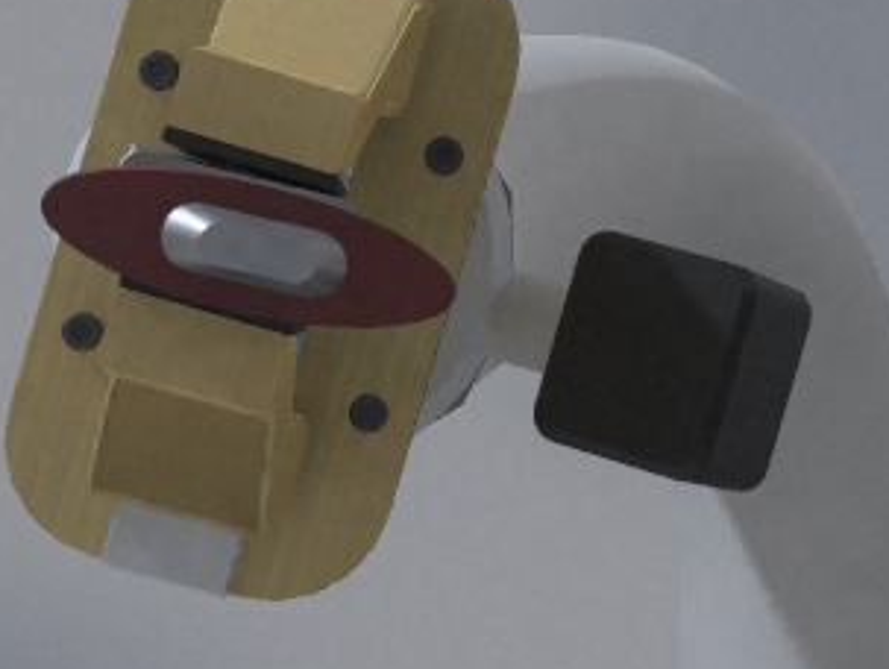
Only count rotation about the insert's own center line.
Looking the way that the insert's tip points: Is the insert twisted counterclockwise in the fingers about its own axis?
no
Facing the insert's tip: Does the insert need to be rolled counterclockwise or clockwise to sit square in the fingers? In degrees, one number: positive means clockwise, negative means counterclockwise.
3.3
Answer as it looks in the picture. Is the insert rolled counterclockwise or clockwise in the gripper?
counterclockwise
